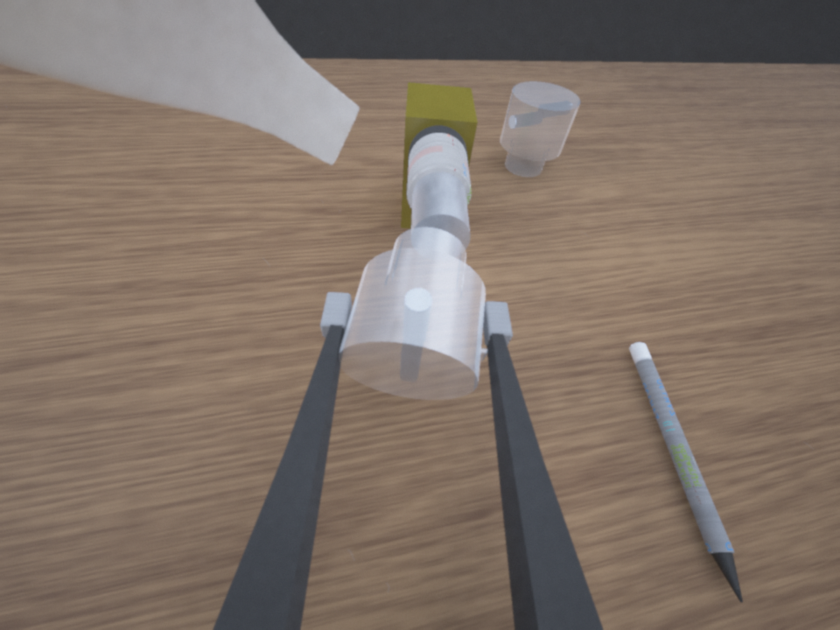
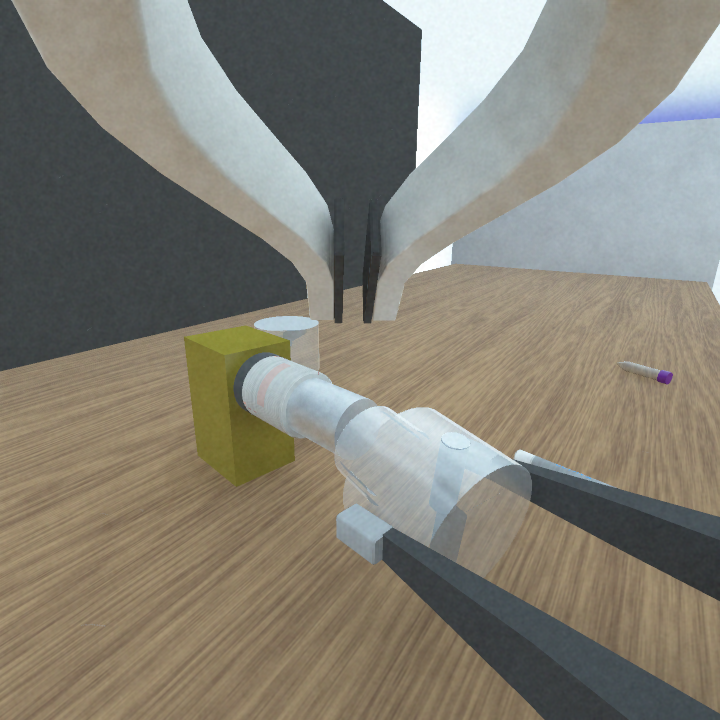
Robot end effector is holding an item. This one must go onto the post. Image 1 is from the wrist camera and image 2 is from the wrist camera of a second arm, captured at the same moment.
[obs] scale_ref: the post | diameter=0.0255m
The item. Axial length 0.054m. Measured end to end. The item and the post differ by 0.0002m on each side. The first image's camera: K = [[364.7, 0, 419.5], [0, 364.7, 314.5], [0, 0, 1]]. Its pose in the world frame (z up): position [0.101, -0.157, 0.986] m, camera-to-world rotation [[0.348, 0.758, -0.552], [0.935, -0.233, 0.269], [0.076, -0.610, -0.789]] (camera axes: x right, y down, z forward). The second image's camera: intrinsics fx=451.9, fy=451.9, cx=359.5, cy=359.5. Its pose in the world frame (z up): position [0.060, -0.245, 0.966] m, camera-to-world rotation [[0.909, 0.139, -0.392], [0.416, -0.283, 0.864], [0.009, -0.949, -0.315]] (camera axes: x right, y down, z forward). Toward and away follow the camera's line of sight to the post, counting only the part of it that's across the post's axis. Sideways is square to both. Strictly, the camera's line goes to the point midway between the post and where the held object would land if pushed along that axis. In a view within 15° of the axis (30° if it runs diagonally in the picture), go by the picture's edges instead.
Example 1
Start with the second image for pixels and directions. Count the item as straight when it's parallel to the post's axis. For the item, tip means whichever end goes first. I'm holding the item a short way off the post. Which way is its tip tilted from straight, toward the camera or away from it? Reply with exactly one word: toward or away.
away
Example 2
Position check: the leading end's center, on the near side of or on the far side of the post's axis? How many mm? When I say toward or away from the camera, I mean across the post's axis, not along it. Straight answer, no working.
3.8 mm to the near side
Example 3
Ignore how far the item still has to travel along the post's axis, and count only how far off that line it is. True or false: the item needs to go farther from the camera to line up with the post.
True
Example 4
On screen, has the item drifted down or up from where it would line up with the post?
Down
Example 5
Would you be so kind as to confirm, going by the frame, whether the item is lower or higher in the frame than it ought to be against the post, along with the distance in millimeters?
Lower, 2.7 mm
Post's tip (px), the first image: (440, 238)
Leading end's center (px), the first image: (430, 253)
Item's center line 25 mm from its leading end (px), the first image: (420, 303)
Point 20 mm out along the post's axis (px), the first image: (441, 272)
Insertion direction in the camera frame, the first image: [0.01, -0.79, 0.61]
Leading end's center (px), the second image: (367, 441)
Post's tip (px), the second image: (358, 429)
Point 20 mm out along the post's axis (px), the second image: (396, 447)
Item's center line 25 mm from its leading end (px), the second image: (412, 479)
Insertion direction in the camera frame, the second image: [-0.70, -0.23, 0.68]
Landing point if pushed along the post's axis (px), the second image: (350, 432)
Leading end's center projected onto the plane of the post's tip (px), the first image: (429, 237)
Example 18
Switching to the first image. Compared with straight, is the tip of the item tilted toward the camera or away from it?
The tip is tilted 6° toward the camera.
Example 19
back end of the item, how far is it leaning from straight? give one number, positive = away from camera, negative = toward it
+6°
